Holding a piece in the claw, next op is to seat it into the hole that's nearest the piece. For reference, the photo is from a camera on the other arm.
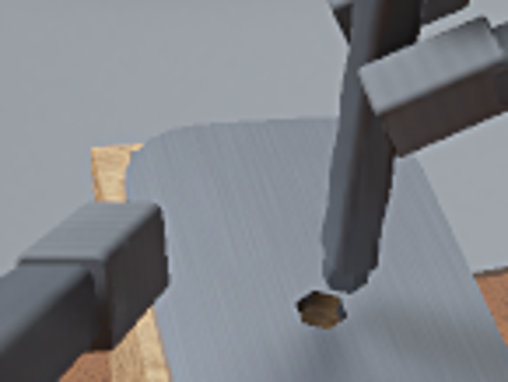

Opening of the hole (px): [321, 309]
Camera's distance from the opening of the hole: 21.3 cm
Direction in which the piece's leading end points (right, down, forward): [-0.22, 0.75, 0.62]

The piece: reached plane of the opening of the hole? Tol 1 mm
No
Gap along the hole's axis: 7.6 mm
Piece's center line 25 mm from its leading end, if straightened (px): [369, 170]
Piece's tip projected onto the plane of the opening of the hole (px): [337, 308]

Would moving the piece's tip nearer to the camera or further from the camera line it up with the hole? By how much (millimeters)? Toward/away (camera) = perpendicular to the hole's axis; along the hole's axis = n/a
1.0 mm nearer

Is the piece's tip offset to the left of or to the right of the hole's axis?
Right

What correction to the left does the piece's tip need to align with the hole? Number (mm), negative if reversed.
2.6

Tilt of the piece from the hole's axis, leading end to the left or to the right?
Right

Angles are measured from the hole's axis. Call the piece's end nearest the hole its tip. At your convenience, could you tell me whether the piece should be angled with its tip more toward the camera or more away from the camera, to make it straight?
Away

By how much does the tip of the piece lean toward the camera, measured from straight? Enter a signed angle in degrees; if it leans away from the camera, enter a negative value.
4°
